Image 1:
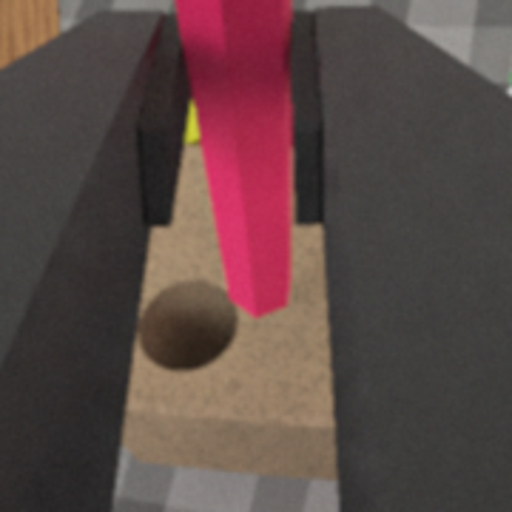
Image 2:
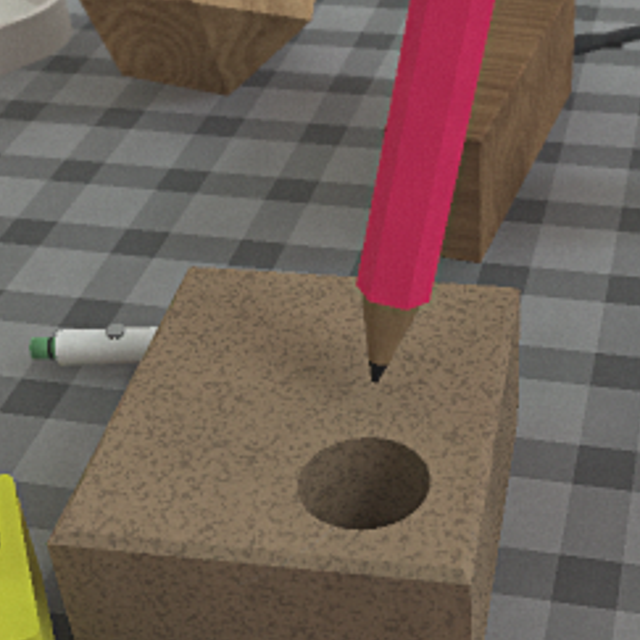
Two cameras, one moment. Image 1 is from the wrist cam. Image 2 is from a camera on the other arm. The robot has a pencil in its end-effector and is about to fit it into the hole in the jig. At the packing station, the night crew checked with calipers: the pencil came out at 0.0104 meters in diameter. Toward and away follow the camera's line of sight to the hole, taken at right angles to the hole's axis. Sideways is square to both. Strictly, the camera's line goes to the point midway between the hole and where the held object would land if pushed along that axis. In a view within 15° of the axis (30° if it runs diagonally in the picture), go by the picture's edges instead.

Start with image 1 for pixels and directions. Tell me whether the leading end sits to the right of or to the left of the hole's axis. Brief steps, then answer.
Leading end at (262, 310), hole at (187, 325)
Gap along the axis ≈ 5.6 mm
Pushed straight in, it lands at (270, 325)
Its miss has a component of 71.8 px right
Scale that way ≈ 5.82 px/mm
Offset = 71.8 / 5.82 = 12.3 mm
Answer: Right
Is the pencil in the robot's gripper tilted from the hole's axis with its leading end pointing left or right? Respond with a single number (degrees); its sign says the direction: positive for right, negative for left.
-5
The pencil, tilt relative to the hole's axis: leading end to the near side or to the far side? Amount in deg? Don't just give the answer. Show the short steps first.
If it were straight, the pencil would be seen about 31° from end-on
It's seen about 15° from end-on
Its upper end leans 31 - 15 = 16° to the near side, so its leading end points to the far side
Answer: Far side, 16°
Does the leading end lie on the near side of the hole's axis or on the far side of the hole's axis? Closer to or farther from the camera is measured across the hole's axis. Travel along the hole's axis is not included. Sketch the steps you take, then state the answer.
Image 1: leading end at (262, 310), hole at (187, 325)
Image 2: leading end at (374, 381), hole at (364, 482)
Let g be the gap along the axis, d the offset away from image 1's camera, and s the offset to the right in image 1
s ≈ 12.3 mm
In image 1 it looks -4.5 mm out along the axis: 0.53 g + 0.84 d - 0.05 s = -4.5
In image 2 it looks 14.1 mm out along the axis: 0.73 g - 0.27 d + 0.63 s = 14.1
Solving: g = 5.7 mm, d = -8.2 mm
Answer: Near side
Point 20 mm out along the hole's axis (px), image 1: (151, 268)
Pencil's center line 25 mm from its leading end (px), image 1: (258, 265)
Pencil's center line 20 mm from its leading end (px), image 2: (401, 252)
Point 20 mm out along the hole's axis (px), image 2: (355, 367)
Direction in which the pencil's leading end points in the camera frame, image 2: [-0.19, 0.88, 0.43]
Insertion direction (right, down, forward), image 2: [0.03, 0.79, 0.62]
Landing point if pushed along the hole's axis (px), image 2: (376, 411)
